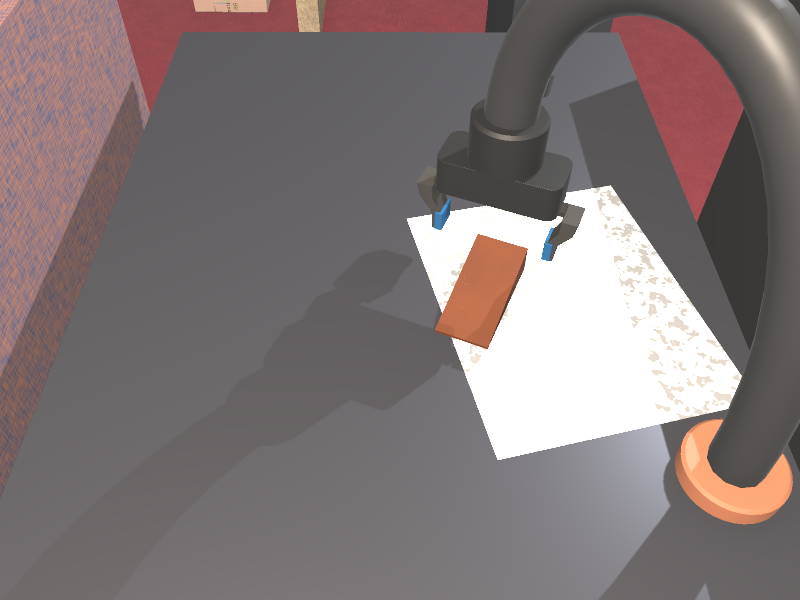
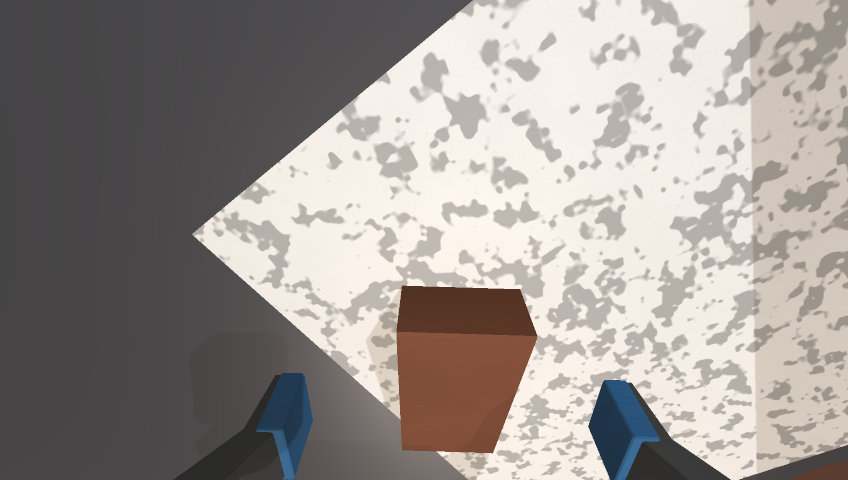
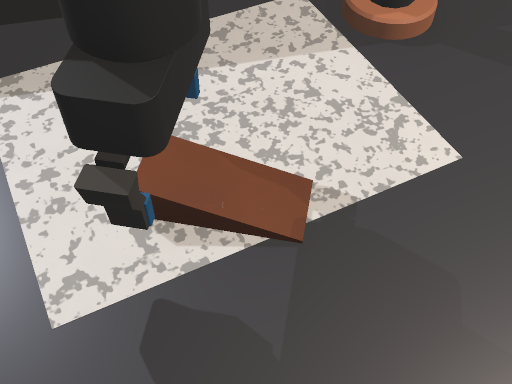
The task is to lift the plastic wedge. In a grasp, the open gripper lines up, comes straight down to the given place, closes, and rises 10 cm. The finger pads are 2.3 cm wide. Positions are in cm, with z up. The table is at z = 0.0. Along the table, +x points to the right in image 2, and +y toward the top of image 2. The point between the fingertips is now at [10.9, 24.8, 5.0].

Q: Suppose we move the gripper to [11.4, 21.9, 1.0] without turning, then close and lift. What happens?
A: It's held firmly, and lifts cleanly.
